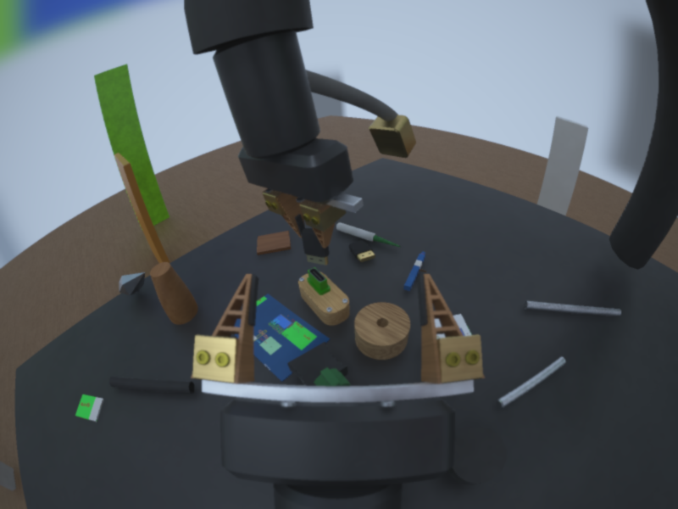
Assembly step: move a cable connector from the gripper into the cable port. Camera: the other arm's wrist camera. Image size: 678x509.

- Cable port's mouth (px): (317, 274)
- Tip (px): (317, 261)
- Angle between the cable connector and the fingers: 9 deg
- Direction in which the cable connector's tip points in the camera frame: [0.07, 0.79, 0.61]
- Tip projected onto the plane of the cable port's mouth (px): (320, 278)
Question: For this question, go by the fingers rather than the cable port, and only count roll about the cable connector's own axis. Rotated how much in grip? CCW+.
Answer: +21°
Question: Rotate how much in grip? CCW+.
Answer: -21°
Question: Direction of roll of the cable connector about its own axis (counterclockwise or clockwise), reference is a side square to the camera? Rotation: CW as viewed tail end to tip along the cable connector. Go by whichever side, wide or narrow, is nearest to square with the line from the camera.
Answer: Clockwise
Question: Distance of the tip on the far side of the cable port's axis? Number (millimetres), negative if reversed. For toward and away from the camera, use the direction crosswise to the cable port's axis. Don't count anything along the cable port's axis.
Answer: -5.0
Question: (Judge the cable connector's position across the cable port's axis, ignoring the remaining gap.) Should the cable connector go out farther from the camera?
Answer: Yes
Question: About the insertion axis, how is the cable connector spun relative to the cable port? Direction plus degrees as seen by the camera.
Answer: CCW 35°
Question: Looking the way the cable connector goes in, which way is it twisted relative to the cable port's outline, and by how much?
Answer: Counterclockwise, 35°
